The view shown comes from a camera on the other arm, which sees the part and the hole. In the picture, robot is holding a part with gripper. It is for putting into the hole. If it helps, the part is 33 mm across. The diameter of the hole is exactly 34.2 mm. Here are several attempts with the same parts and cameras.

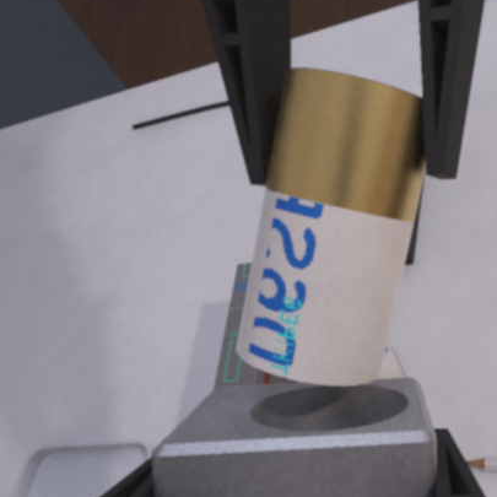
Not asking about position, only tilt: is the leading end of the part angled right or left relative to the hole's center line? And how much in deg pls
13.7° left

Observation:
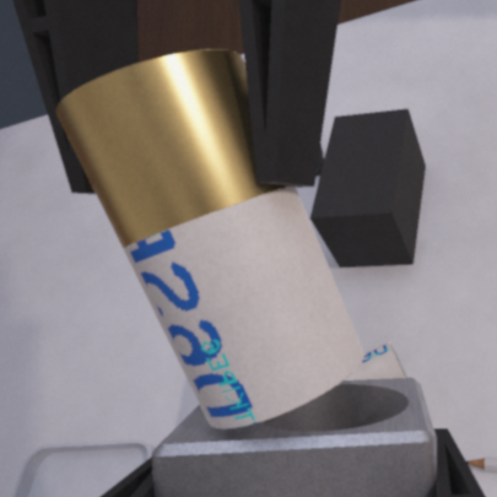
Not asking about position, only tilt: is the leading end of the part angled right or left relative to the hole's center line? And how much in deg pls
19.6° right

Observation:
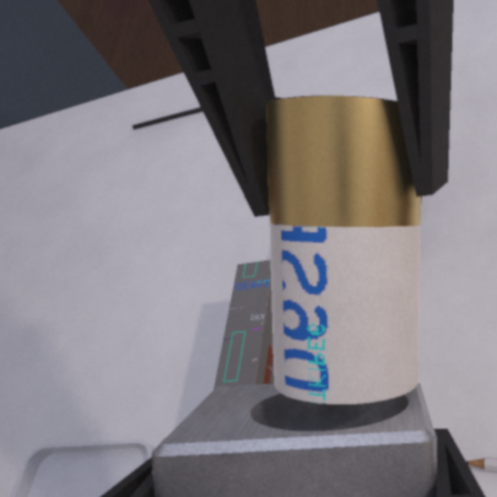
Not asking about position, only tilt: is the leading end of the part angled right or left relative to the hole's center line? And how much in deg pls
2.0° left

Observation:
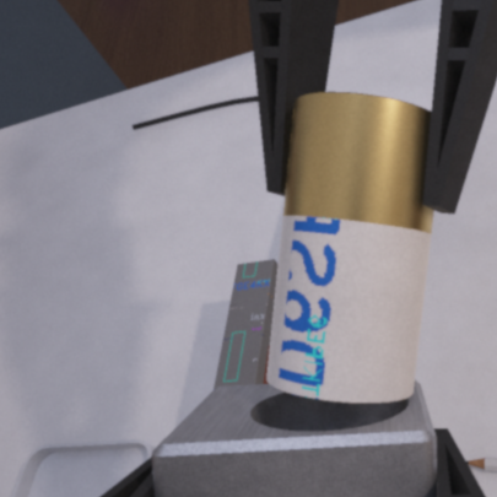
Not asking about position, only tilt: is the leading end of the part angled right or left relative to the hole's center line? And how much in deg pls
8.6° left

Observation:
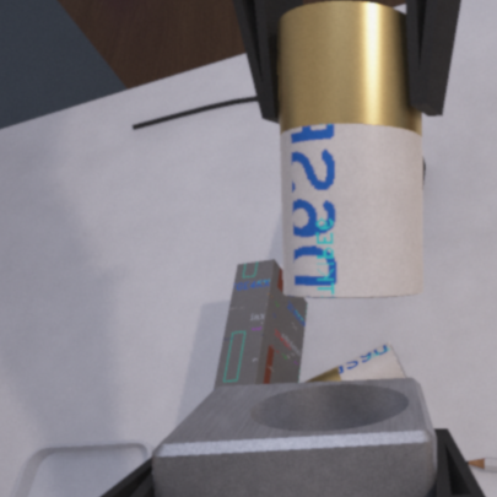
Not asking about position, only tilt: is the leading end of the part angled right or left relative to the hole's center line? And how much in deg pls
1.6° left

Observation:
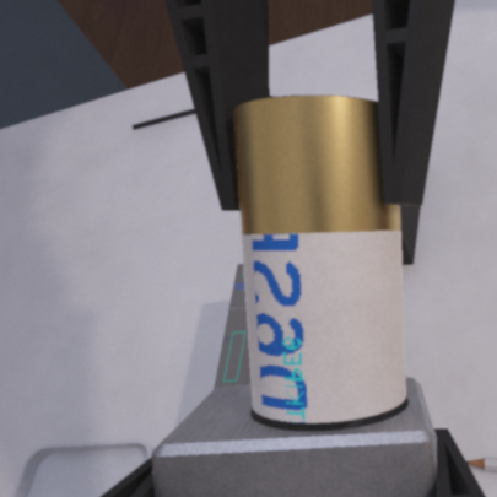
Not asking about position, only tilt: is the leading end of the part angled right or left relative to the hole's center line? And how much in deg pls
0.0°

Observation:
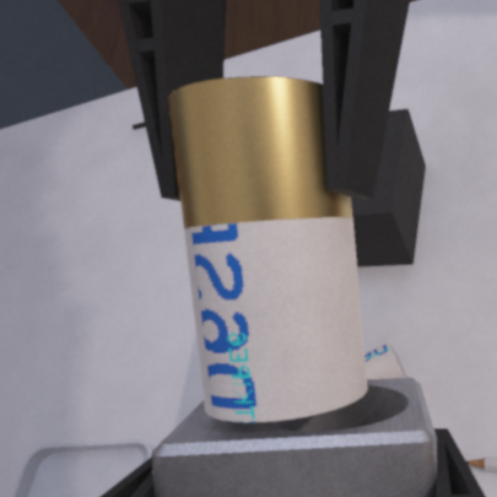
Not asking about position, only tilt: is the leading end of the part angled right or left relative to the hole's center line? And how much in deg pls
2.5° right

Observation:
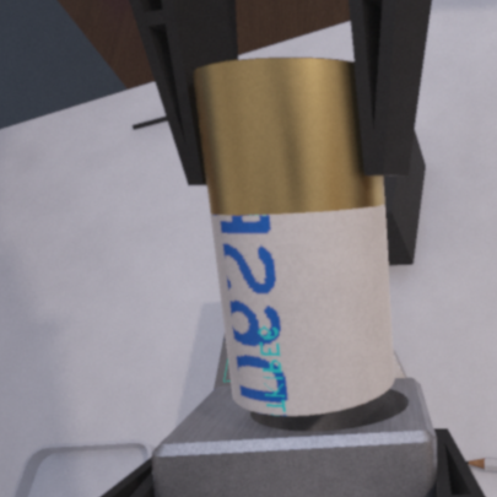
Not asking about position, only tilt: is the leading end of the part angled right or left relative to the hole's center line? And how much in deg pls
1.9° right
